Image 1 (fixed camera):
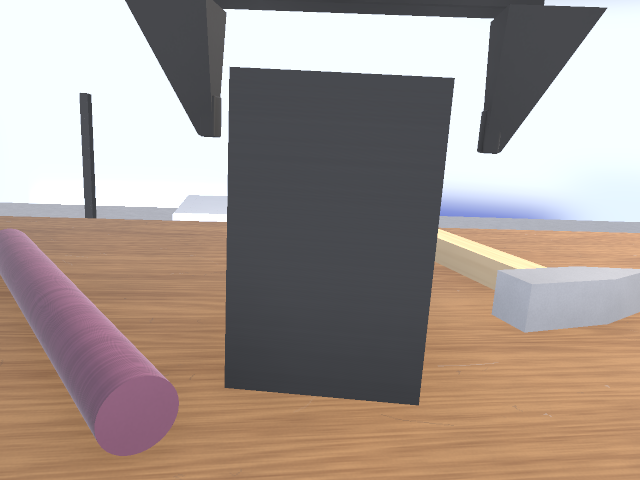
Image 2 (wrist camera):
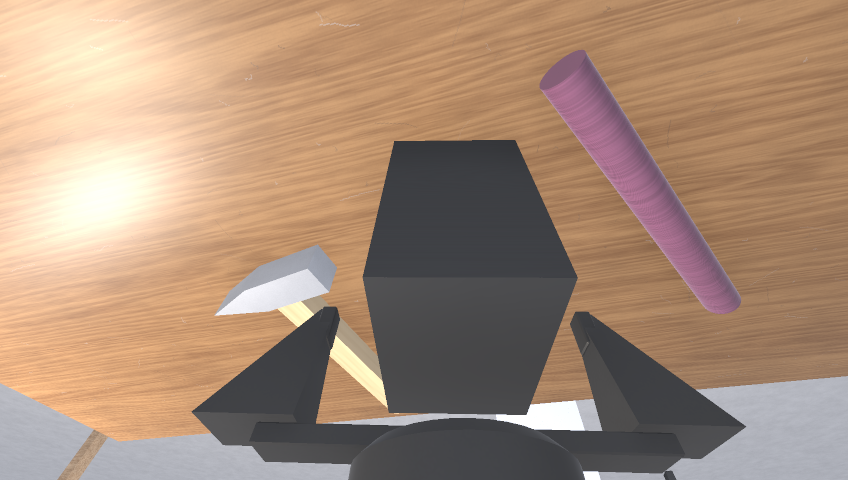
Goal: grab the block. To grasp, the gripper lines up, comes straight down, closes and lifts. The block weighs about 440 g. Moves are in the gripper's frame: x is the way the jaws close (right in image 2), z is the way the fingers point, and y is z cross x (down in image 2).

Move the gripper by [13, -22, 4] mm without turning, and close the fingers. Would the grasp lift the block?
Yes
